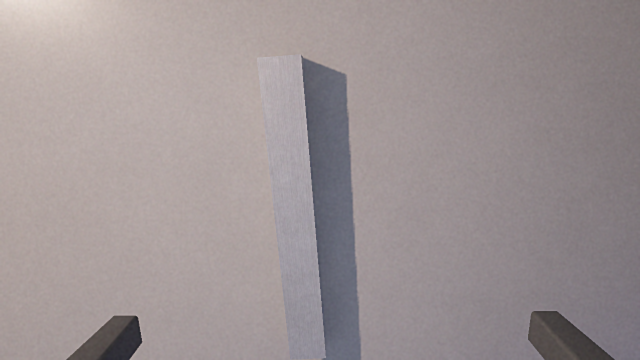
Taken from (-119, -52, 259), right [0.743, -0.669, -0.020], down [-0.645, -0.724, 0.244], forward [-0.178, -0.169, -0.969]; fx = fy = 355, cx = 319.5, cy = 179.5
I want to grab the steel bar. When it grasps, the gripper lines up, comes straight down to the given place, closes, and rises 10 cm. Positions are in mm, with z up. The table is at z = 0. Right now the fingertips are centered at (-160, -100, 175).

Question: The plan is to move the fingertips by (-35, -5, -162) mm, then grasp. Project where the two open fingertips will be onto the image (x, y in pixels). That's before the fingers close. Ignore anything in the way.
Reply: (226, 217) and (369, 215)

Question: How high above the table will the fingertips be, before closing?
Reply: 13 mm

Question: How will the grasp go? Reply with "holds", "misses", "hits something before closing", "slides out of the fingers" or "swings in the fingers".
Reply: holds

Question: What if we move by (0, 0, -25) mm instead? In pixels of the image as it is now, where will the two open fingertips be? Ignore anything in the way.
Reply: (177, 282) and (489, 278)

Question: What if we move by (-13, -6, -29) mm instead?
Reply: (169, 309) and (462, 305)

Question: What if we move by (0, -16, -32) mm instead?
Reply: (216, 300) and (504, 297)

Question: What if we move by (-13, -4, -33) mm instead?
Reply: (171, 298) and (456, 295)

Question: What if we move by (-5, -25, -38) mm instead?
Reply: (228, 317) and (500, 314)
